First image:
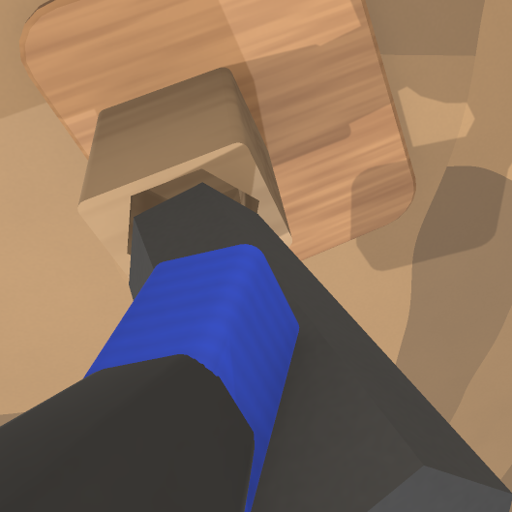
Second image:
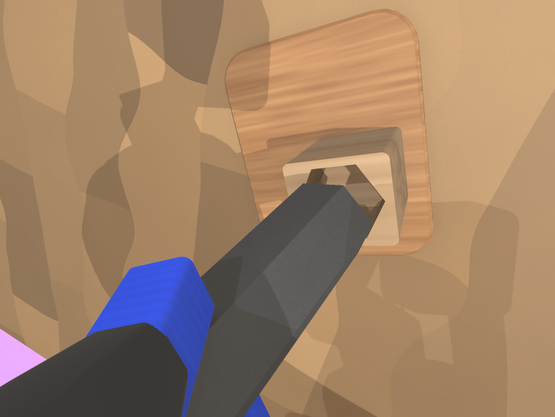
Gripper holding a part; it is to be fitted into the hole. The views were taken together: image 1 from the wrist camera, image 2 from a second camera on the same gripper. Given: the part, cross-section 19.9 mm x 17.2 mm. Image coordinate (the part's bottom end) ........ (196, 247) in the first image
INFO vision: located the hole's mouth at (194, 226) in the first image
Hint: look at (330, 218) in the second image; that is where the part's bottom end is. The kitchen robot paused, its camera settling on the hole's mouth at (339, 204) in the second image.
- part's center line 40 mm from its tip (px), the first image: (296, 422)
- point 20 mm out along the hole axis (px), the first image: (199, 321)
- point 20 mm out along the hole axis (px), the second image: (313, 244)
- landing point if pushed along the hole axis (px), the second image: (337, 207)
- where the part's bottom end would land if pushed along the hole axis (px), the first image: (194, 221)

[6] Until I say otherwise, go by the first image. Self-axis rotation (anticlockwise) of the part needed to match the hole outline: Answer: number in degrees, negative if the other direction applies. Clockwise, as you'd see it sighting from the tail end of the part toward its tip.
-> 1

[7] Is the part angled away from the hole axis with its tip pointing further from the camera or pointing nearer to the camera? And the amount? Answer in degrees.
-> further, 15°

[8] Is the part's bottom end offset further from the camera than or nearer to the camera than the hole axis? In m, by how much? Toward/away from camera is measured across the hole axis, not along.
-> nearer, 0.0009 m

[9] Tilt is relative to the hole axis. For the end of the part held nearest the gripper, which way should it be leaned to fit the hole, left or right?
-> left

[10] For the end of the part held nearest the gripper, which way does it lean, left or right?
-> right
